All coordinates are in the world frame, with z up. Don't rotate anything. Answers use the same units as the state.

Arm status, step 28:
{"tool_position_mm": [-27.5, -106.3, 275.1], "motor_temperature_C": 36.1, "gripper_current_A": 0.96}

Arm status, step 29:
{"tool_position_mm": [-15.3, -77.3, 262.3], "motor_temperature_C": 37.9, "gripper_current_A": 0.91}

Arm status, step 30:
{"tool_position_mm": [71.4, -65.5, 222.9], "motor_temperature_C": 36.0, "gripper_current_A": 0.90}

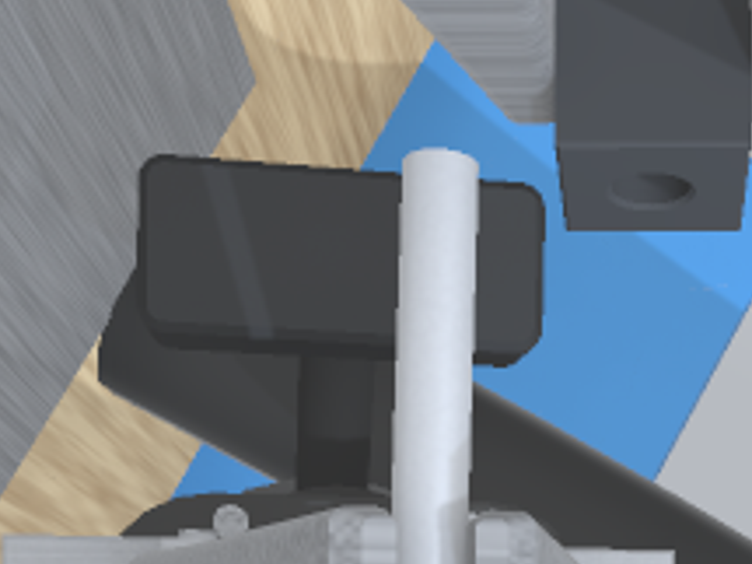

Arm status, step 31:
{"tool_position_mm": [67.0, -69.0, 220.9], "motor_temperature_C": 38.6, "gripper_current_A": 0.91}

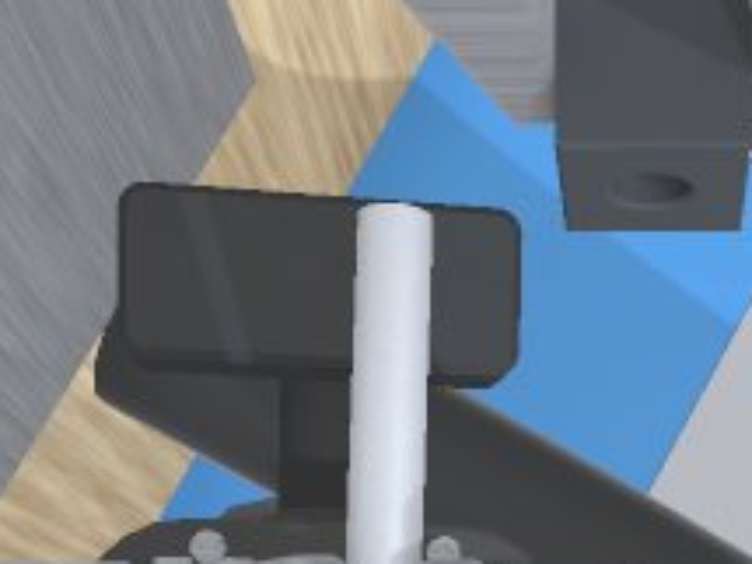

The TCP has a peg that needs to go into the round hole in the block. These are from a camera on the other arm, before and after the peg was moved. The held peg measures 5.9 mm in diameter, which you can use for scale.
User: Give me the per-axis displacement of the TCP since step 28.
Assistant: [94.5, 37.3, -54.2]

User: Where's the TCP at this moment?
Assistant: [67.0, -69.0, 220.9]
